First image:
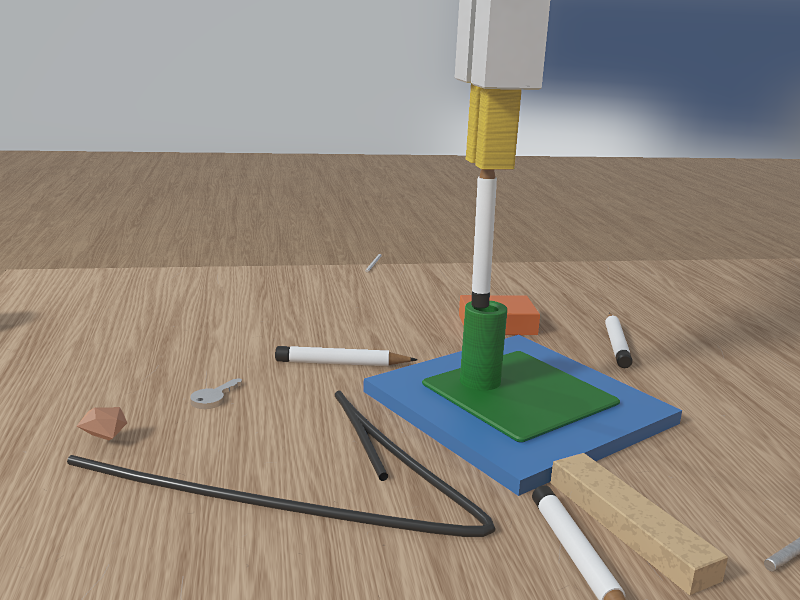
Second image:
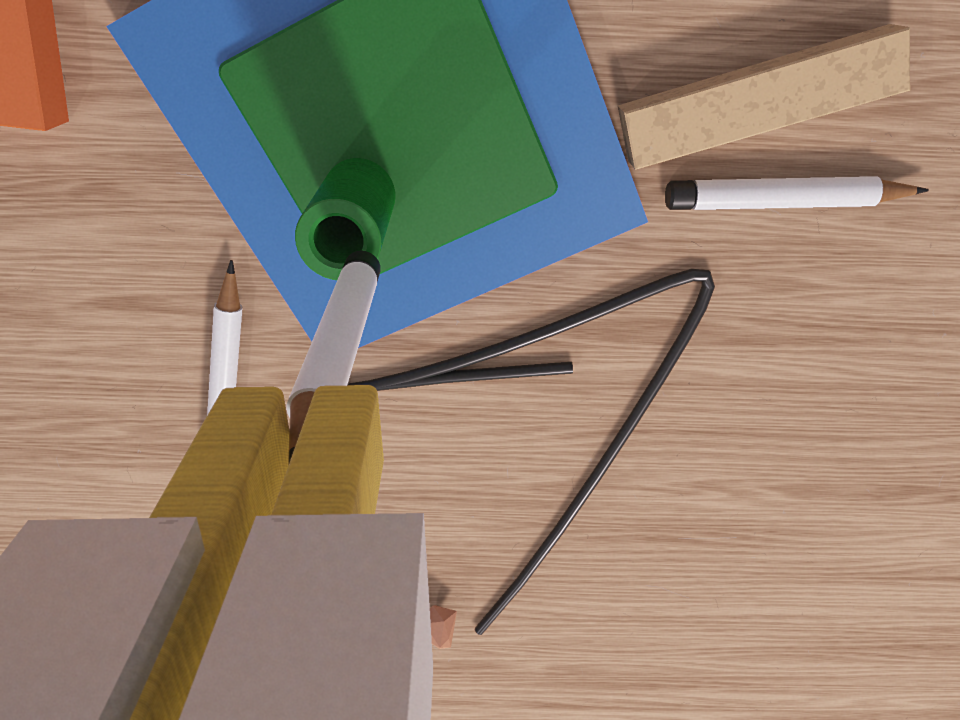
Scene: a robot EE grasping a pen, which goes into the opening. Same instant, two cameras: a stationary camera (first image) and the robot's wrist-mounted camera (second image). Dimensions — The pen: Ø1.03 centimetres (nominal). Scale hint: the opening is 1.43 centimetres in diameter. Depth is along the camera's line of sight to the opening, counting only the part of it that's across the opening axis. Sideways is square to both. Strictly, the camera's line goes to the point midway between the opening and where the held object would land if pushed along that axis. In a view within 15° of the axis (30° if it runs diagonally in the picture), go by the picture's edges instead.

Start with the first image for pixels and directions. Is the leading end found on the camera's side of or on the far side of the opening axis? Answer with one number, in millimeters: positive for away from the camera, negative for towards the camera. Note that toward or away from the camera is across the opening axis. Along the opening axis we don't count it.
-8.8
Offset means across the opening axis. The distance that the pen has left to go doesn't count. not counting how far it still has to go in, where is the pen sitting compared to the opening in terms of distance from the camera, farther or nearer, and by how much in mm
nearer, 8.8 mm
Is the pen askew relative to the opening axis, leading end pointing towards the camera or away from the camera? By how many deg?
0°
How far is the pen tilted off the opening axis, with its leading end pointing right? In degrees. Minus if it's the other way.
+1
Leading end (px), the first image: (480, 306)
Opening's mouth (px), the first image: (486, 306)
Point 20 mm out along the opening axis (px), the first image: (489, 274)
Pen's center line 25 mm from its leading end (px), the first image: (482, 264)
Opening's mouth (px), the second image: (337, 241)
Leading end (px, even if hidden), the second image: (363, 266)
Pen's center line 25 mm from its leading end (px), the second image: (349, 304)
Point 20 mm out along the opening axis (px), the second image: (326, 267)
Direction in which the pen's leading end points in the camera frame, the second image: [0.00, -0.50, 0.87]
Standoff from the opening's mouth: 3.4 mm
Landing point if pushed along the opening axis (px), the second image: (364, 262)
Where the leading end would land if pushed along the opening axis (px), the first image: (479, 311)
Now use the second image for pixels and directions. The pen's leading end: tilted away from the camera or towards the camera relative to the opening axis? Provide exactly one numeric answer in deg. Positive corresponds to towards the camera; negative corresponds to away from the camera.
+1
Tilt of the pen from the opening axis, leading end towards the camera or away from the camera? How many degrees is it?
1° towards
